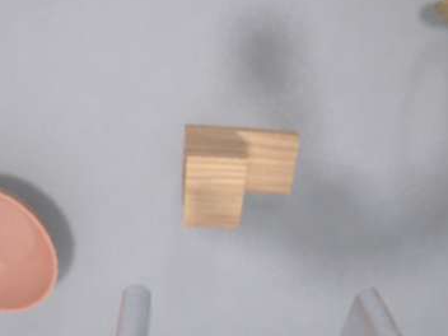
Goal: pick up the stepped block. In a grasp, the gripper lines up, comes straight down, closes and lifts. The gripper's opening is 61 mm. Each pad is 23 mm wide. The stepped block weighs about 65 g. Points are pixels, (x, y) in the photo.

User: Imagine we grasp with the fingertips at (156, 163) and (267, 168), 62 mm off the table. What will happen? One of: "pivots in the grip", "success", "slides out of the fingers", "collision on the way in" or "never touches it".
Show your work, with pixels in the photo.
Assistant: Way in: clear.
Between the pads: nothing. They close 3 mm short of it.
Answer: never touches it
